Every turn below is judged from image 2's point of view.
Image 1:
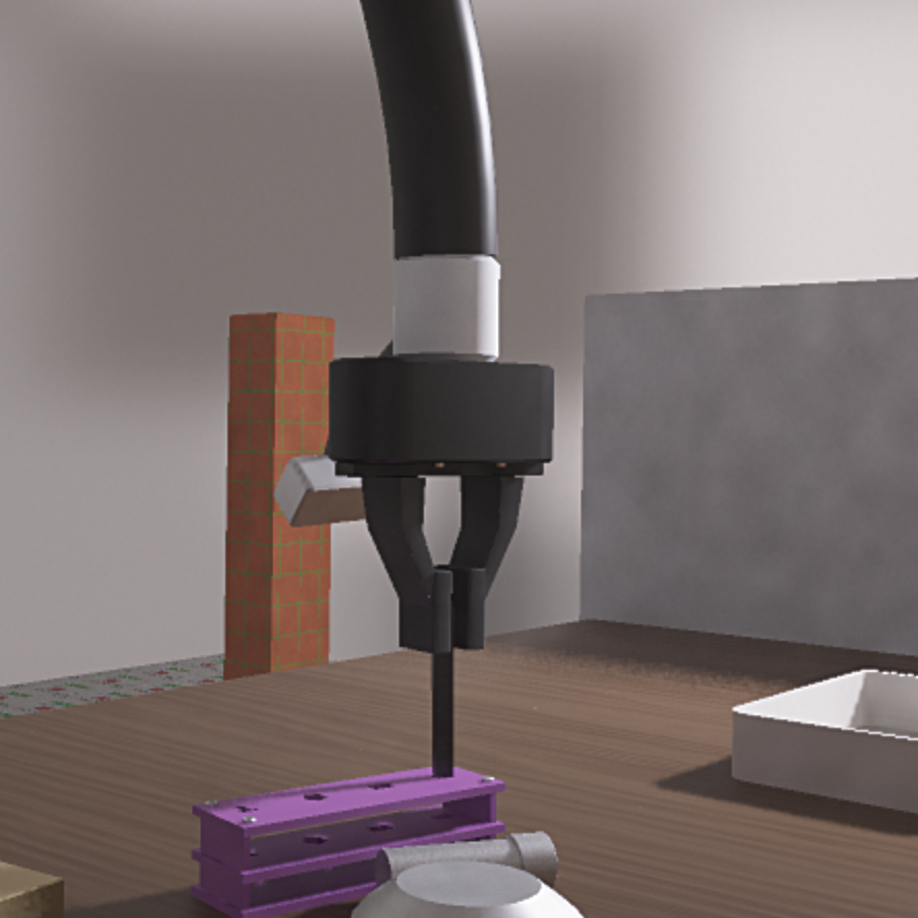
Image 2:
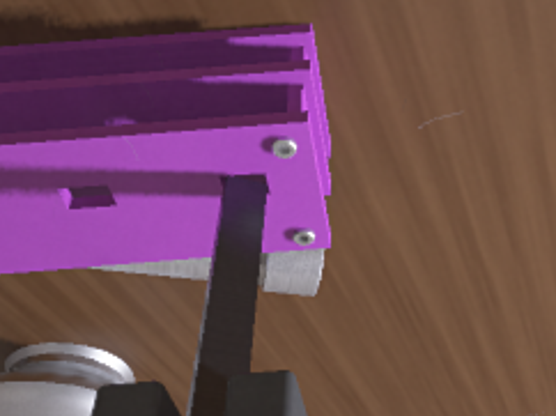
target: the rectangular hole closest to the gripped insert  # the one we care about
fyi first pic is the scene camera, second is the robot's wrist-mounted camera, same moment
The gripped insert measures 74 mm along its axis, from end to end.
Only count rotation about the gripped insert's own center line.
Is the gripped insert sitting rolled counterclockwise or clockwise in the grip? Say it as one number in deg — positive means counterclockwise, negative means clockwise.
-25
